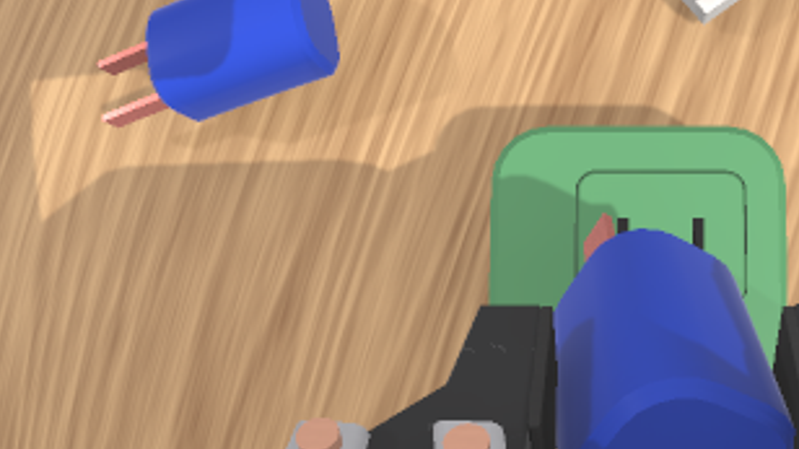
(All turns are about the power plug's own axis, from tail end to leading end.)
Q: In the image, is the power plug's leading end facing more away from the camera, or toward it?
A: away
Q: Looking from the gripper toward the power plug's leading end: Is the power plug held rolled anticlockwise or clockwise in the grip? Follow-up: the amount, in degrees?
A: clockwise, 32°
